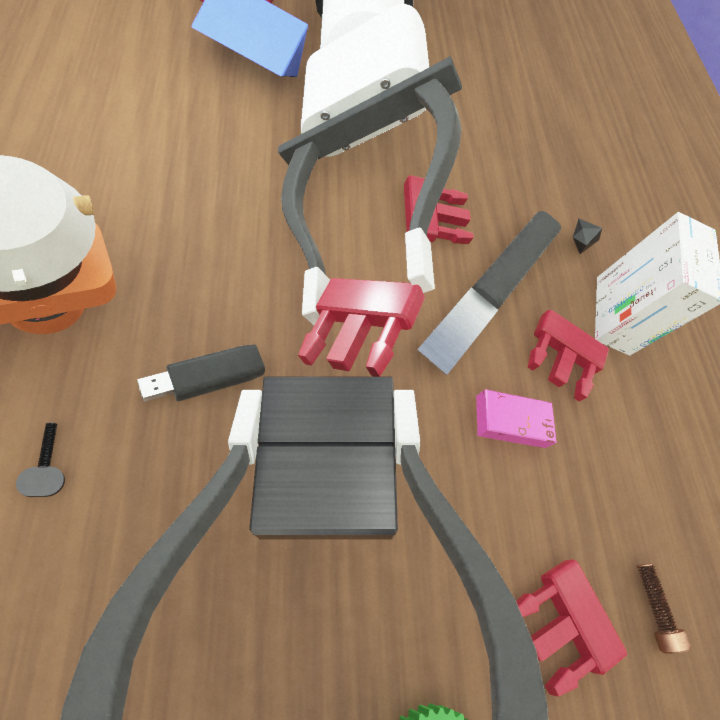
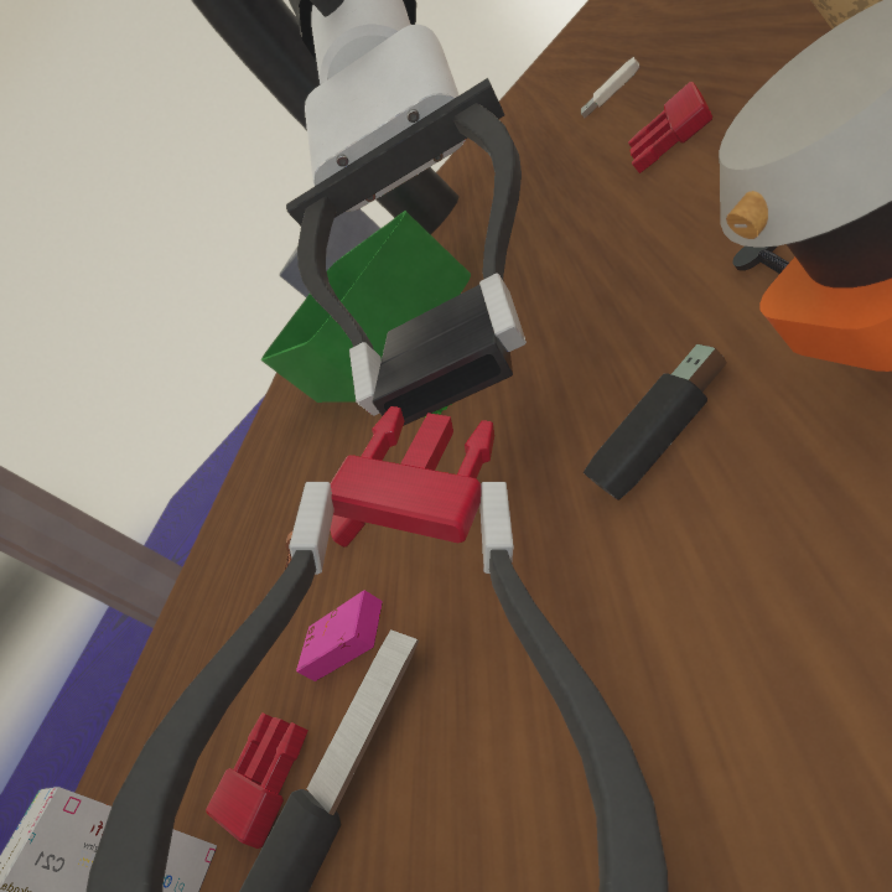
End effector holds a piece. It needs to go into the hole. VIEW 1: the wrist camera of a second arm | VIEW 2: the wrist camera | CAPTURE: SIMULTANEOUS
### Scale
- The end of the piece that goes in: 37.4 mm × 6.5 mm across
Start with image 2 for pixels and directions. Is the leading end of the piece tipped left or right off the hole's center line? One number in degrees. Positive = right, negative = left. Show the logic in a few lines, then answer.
Leading end at x=441, y=421
30 mm back along its center line: x=403, y=496
If it were straight, that would be at x=438, y=484
The difference has a component of 34.7 px left
At about 3.69 px/mm, that's 34.7 / 3.69 = 9.4 mm
Its rear end leans asin(9.4 / 30) = 18° that way, so its leading end points right
Answer: 18
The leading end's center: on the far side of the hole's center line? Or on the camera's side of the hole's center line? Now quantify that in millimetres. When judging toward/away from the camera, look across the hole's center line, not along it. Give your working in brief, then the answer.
Image 2: leading end at x=441, y=421, hole at x=441, y=389
Image 1: leading end at x=337, y=365, hole at x=329, y=383
Let g be the gap along the axis, d the offset away from image 2's camera, and s the offset to the right in image 2
s ≈ 0.7 mm
In image 2 it looks 9.8 mm out along the axis: 0.52 g + 0.86 d = 9.8
In image 1 it looks 6.7 mm out along the axis: 0.92 g - 0.33 d - 0.24 s = 6.7
Solving: g = 9.5 mm, d = 5.7 mm
Answer: far side, 5.7 mm
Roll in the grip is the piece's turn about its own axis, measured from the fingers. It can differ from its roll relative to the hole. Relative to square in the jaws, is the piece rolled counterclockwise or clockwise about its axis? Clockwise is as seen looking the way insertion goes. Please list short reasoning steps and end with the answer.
Across its leading end, its midline runs from x=392, y=413 to x=493, y=429
Square in the fingers, that would run from x=390, y=407 to x=494, y=435
So it's rolled about 9° counterclockwise
Answer: counterclockwise
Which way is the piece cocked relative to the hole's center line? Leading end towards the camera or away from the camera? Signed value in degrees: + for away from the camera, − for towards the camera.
-14
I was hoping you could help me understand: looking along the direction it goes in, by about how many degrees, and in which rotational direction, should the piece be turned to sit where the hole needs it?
23° counterclockwise
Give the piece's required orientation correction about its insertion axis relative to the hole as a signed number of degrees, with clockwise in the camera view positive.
-23°
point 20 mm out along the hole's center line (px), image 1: x=330, y=334
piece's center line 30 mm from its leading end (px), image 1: x=368, y=303
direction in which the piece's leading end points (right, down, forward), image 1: [-0.39, 0.81, -0.43]
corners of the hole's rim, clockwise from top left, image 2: x=381, y=404, x=491, y=352, x=503, y=373, x=395, y=423
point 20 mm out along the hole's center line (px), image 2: x=439, y=425
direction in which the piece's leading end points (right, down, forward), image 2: [0.35, -0.71, 0.61]
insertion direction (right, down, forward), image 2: [0.02, -0.59, 0.81]
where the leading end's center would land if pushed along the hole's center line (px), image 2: x=442, y=404
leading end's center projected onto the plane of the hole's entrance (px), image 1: x=337, y=389
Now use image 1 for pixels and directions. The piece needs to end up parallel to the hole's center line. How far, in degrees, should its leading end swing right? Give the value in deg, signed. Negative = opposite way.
23
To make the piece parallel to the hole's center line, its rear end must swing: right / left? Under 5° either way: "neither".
left
